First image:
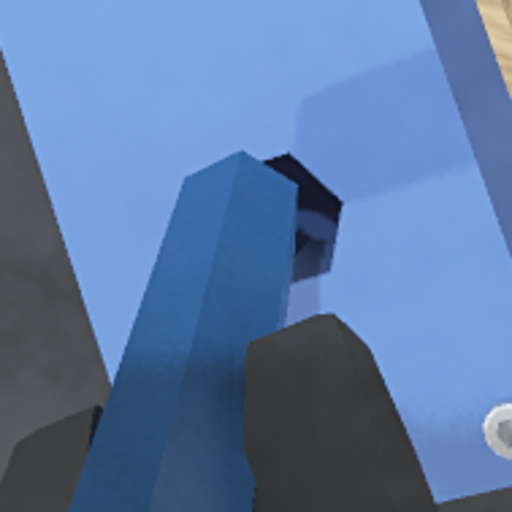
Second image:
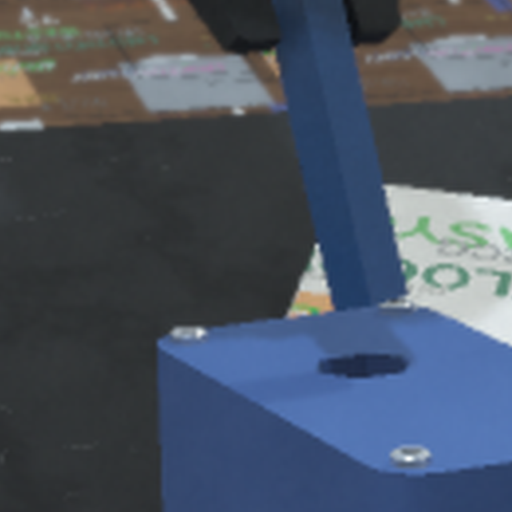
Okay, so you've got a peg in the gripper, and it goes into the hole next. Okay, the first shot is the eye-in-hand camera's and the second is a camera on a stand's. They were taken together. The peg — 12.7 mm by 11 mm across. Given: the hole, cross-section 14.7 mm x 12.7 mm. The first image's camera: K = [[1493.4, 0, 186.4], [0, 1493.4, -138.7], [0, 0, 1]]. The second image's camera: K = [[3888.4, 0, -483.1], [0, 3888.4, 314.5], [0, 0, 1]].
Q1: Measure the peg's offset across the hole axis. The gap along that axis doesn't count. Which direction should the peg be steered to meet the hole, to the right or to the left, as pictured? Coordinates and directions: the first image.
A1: It should be steered to the right.

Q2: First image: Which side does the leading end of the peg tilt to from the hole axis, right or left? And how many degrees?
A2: Left, 10 deg

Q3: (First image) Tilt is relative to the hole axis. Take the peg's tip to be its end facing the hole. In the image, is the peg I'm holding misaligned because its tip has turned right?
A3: No

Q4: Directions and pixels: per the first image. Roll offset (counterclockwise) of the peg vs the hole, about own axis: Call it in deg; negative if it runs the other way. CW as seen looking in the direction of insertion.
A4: 7

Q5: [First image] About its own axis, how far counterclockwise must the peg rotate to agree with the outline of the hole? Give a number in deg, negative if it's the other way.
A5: -7

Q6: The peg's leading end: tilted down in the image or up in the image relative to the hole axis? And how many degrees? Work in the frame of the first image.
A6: Up, 8 deg

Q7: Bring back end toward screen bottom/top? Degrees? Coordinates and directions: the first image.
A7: Toward screen top, 8°

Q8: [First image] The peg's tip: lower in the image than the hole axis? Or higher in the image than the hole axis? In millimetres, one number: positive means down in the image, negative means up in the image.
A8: -3.4

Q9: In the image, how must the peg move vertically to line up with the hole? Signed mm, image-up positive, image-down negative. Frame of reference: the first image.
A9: -3.4 mm
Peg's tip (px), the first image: [239, 212]
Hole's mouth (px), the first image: [276, 222]
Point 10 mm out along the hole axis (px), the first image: [251, 246]
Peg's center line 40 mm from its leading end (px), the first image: [190, 425]
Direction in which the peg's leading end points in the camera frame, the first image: [0.12, -0.15, 0.98]
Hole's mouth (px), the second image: [362, 365]
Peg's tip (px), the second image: [370, 301]
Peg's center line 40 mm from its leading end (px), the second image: [309, 33]
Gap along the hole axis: 10.6 mm
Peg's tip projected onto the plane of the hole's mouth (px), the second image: [371, 370]
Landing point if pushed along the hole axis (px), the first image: [267, 188]

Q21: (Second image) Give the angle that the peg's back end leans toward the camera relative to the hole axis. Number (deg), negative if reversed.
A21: -7

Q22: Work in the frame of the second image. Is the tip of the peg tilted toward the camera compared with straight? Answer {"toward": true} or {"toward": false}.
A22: {"toward": true}
